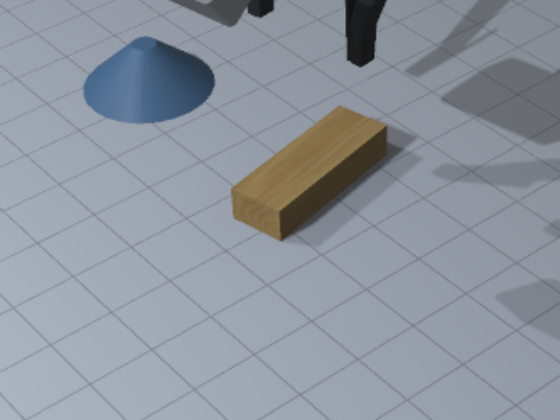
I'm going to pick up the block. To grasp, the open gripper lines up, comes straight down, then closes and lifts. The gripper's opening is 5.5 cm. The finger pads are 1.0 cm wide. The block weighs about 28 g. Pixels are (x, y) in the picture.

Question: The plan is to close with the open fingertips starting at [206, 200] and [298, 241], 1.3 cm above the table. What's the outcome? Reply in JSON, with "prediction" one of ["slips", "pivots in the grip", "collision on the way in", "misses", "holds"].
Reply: {"prediction": "misses"}
